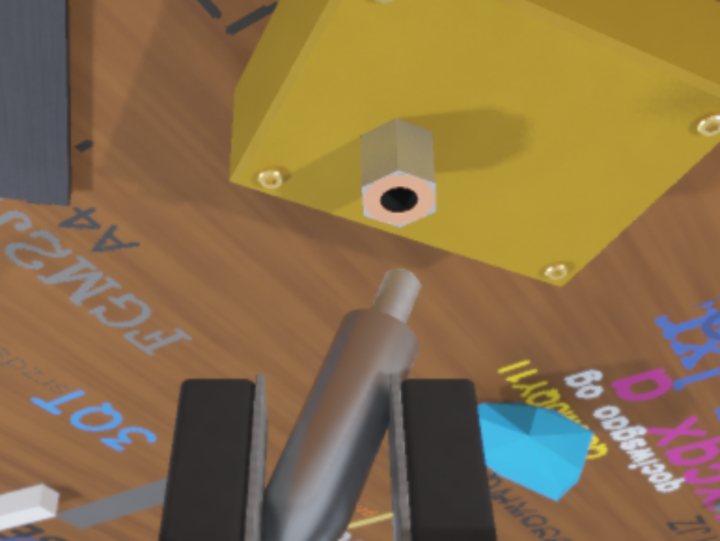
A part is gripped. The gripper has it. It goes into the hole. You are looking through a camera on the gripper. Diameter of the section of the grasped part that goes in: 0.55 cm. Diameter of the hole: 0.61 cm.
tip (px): (404, 277)
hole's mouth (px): (399, 199)
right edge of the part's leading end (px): (416, 280)
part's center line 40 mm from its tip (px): (305, 511)
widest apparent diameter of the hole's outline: 39 px
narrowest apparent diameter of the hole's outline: 26 px
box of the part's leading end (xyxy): [392, 268, 416, 286]
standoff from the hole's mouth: 17.9 mm
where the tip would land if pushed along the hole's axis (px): (400, 185)
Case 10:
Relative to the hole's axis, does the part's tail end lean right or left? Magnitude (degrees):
left, 21°
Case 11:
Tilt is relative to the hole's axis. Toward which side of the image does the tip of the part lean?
Right
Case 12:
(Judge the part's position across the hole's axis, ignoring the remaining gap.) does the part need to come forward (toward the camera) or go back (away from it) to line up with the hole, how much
back, 3.3 mm
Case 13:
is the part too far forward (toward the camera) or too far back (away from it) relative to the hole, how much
too far forward, 3.3 mm
